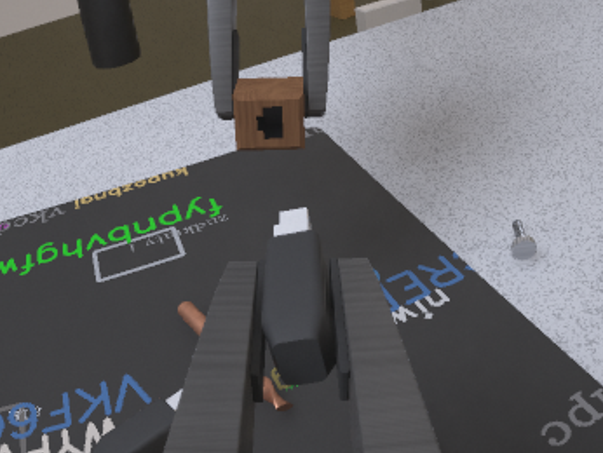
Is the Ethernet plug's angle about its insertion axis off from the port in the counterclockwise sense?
Yes.

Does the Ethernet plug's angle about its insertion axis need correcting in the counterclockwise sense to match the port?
No.

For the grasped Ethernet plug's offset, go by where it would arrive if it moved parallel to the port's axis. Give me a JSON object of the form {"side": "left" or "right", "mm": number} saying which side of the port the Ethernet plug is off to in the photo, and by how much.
{"side": "right", "mm": 8.4}

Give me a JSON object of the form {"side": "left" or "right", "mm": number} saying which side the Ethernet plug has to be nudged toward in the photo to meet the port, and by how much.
{"side": "left", "mm": 8.4}

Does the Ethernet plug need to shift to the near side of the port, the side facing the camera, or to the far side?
near
